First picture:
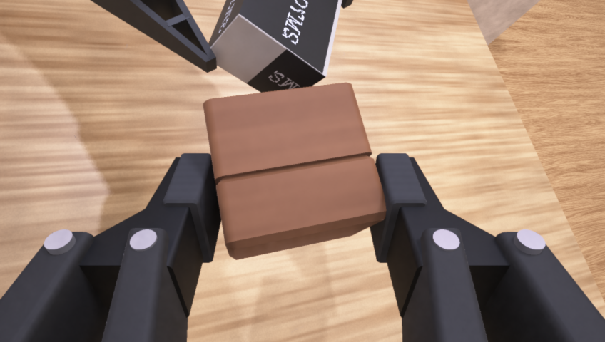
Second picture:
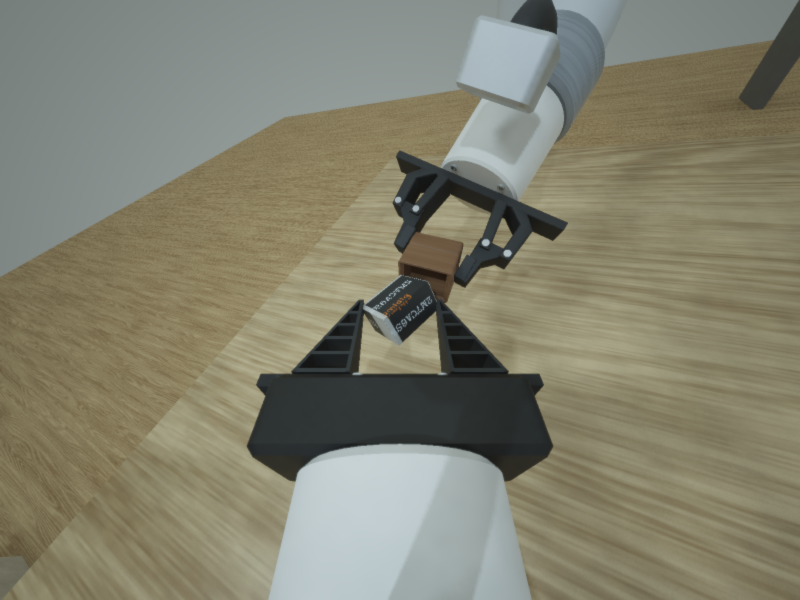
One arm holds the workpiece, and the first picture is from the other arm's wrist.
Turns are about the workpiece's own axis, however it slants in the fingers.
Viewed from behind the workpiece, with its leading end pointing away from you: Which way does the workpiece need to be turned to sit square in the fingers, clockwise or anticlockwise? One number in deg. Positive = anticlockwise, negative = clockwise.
-35
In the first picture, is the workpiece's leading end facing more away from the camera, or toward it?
Toward
